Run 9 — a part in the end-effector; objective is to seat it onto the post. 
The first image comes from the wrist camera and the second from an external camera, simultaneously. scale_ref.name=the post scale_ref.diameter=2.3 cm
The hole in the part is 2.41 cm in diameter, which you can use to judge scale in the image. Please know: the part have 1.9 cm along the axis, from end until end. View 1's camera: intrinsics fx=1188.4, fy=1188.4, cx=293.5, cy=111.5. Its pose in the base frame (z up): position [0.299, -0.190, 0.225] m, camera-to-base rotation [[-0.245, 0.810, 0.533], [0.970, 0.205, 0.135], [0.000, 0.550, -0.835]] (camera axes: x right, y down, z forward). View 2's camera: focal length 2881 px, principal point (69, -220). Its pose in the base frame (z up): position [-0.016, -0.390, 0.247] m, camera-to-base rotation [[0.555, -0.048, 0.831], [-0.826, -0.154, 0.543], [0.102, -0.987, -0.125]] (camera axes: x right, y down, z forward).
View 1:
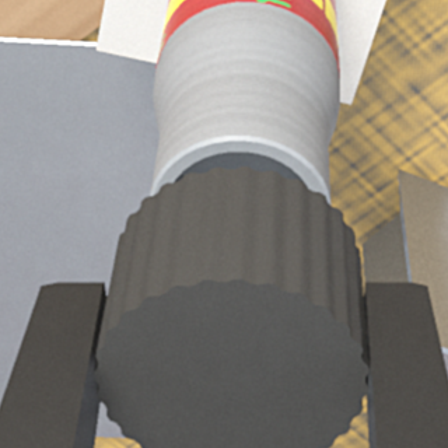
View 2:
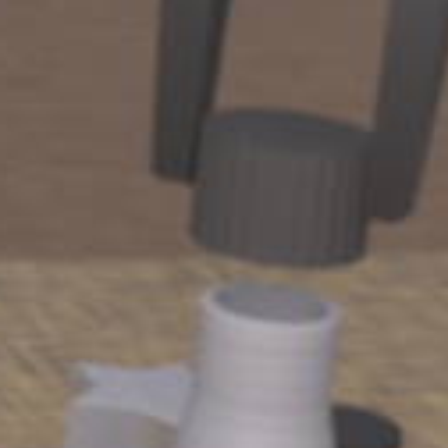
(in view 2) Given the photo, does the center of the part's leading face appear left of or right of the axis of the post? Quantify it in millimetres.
left, 0.3 mm
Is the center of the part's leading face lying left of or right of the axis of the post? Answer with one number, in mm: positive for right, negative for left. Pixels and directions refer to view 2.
-0.3
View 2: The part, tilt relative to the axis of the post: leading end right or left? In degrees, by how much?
0.0°
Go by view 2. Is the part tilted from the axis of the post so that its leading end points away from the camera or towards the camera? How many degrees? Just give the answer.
0.0°
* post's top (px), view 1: (240, 212)
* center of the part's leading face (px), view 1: (238, 265)
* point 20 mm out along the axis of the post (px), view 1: (233, 323)
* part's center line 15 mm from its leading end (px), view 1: (233, 356)
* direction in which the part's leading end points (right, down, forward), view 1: [0.00, -0.55, 0.84]
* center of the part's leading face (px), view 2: (276, 242)
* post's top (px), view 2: (271, 304)
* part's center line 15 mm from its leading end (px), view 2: (287, 153)
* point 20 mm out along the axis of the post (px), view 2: (285, 185)
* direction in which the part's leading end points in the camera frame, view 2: [-0.10, 0.99, 0.13]
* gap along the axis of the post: 10.4 mm
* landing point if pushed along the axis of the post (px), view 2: (269, 304)
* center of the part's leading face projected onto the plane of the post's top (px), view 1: (241, 211)
